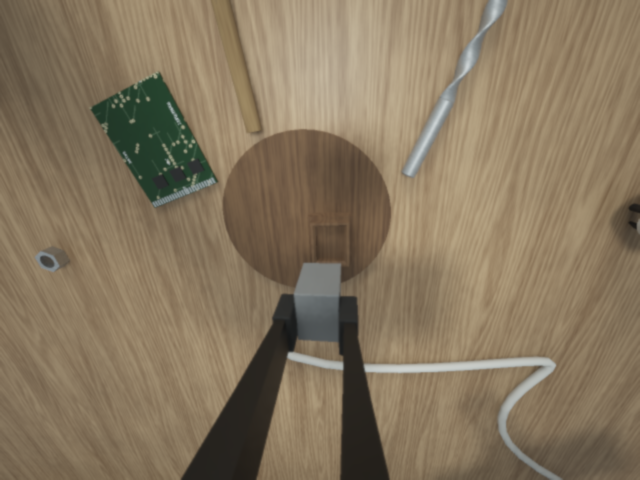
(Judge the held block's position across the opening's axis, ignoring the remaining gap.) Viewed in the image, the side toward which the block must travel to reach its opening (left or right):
Right

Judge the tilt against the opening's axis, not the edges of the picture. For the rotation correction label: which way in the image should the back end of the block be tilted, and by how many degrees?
Right, 3°

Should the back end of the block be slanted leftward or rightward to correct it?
It should be slanted rightward.

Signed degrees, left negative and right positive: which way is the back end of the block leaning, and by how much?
-3°
